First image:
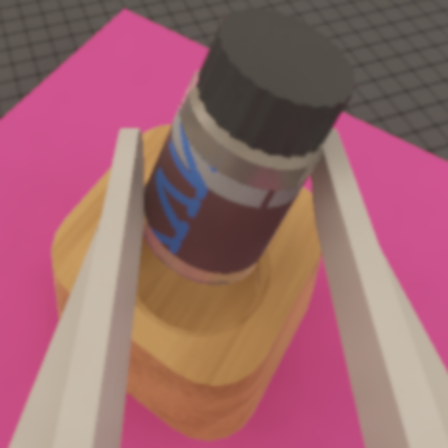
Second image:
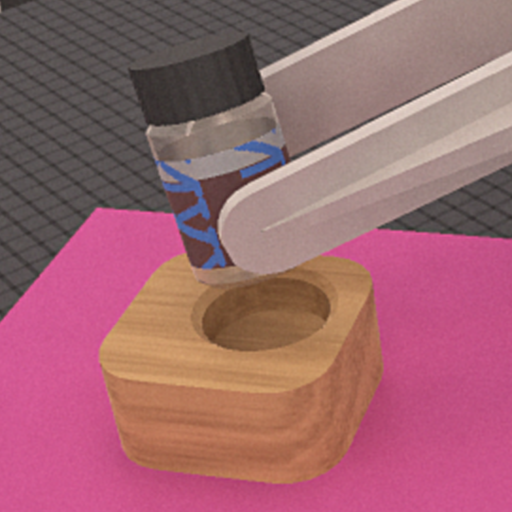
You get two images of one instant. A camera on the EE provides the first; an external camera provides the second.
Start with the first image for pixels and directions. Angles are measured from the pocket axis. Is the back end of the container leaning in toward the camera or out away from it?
away
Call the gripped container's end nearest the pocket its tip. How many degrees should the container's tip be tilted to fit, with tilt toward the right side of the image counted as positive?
16°
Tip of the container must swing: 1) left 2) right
2
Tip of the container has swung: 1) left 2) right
1
